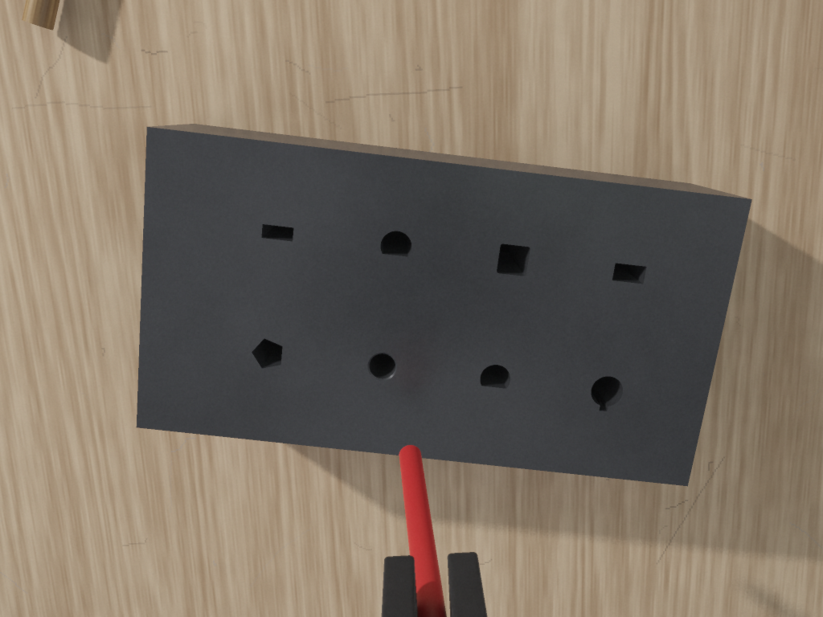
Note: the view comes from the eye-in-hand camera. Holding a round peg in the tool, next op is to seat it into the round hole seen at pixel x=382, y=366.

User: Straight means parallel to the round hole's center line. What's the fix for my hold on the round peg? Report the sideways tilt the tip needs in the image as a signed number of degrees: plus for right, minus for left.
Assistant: 3.9°
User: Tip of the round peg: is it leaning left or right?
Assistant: Left.
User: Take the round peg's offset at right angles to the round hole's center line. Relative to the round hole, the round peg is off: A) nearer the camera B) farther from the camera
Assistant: B
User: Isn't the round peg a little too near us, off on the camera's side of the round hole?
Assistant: No
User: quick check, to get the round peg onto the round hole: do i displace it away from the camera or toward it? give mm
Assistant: toward the camera, 14.4 mm
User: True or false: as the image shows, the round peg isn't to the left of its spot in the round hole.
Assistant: True
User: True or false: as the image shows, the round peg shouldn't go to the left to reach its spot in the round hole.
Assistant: False
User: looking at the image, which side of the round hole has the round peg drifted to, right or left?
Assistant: right
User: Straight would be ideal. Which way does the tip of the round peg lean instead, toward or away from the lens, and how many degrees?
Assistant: Toward the lens, 5.8°
